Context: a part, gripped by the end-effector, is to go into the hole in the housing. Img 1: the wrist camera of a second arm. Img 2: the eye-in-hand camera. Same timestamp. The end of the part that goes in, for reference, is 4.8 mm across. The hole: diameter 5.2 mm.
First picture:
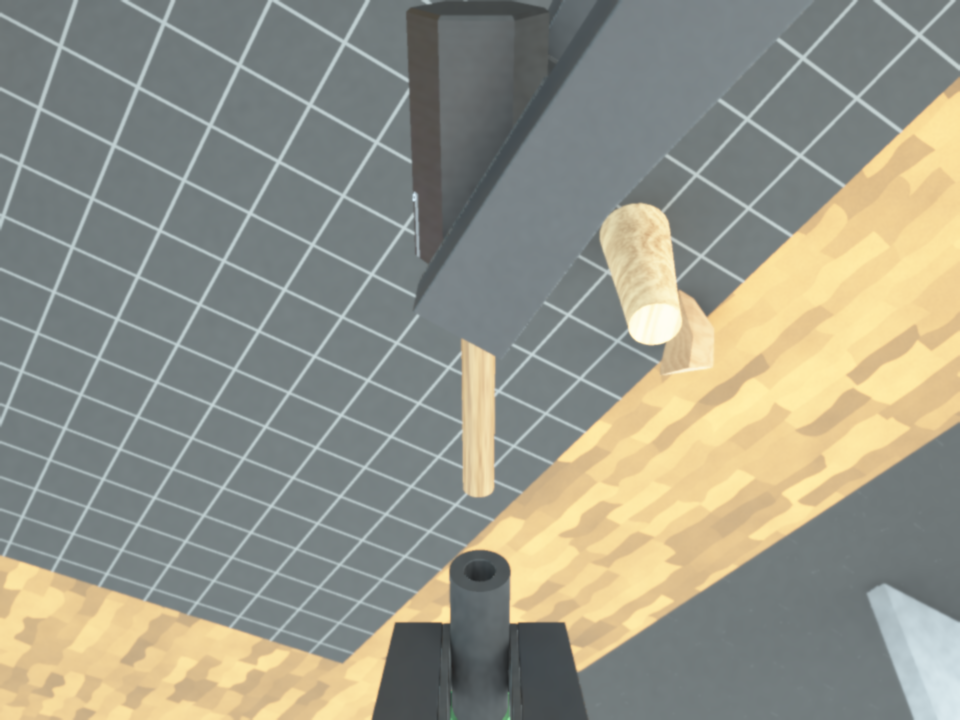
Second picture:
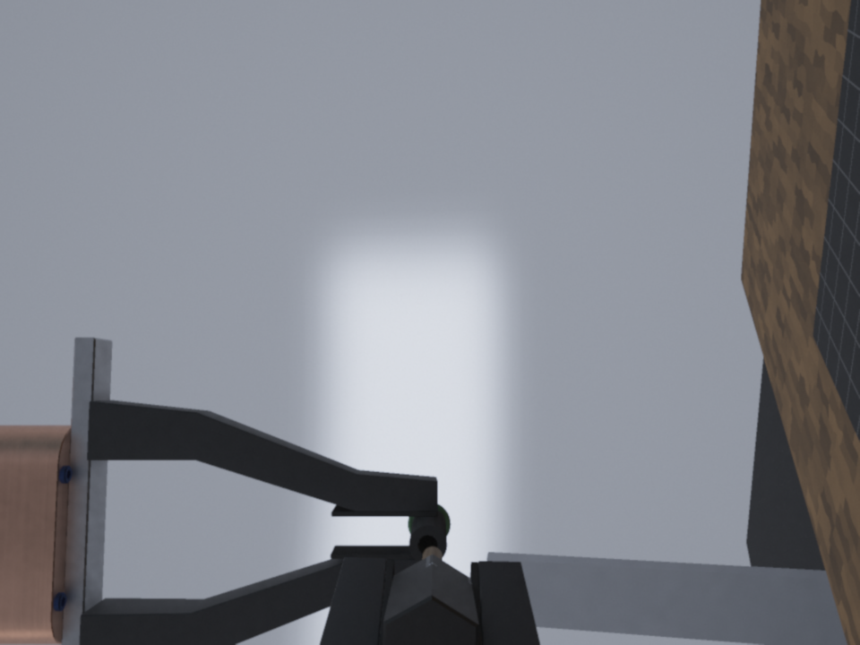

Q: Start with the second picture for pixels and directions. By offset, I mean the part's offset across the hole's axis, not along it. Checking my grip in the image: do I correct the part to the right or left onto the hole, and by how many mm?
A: Left, 1.3 mm
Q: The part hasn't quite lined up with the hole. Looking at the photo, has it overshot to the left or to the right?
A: It has overshot to the right.
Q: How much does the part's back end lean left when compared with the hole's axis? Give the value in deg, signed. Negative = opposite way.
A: 0
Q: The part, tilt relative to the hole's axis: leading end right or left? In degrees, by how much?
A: 0°
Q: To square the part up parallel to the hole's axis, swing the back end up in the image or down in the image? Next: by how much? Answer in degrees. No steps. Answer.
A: 0°
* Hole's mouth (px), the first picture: (479, 570)
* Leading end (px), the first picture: (478, 487)
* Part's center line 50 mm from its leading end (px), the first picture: (477, 176)
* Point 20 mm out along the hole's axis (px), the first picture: (479, 470)
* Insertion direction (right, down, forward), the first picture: [0.00, 0.88, 0.48]
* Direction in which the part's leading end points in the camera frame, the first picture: [0.00, 0.88, 0.48]
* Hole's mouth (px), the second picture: (428, 545)
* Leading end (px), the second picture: (432, 556)
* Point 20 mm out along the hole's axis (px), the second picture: (427, 561)
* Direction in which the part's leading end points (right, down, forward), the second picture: [0.01, 0.09, 1.00]
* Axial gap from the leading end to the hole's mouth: 15.8 mm
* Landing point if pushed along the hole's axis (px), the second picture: (432, 544)
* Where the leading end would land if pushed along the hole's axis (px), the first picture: (478, 564)
